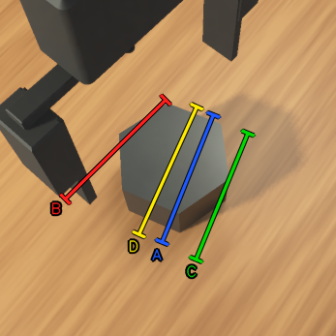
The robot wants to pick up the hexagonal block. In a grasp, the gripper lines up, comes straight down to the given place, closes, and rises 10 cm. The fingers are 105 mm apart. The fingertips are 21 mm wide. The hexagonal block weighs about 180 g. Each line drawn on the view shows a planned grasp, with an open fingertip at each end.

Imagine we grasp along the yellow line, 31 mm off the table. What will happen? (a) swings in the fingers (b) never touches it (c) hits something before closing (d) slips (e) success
e
